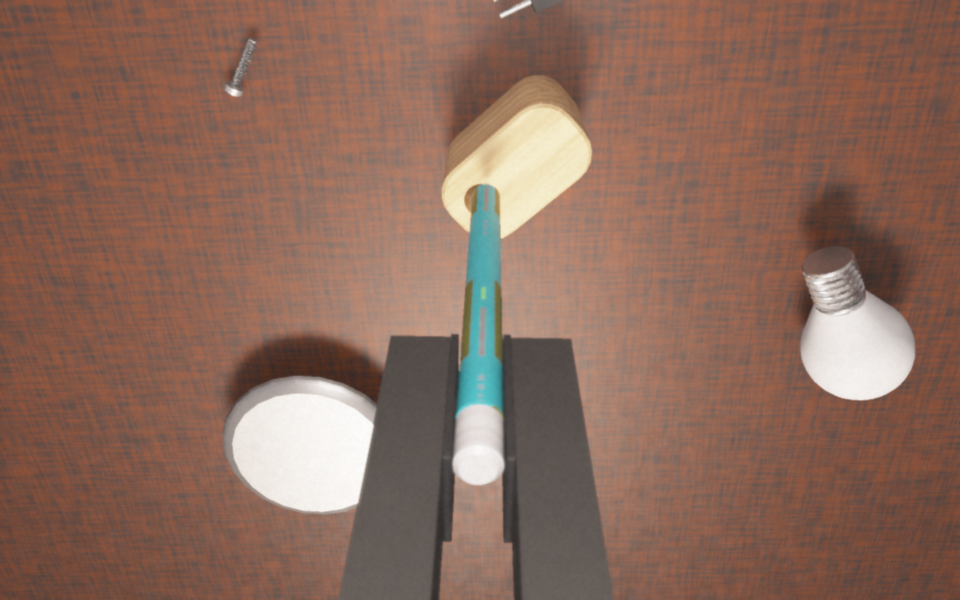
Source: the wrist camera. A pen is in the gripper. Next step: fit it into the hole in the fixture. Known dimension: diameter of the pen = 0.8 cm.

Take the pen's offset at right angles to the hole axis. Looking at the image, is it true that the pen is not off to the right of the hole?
No

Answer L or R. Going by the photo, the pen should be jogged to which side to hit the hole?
L

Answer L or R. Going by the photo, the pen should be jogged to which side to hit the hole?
L

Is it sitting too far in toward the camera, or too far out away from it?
Too far in toward the camera
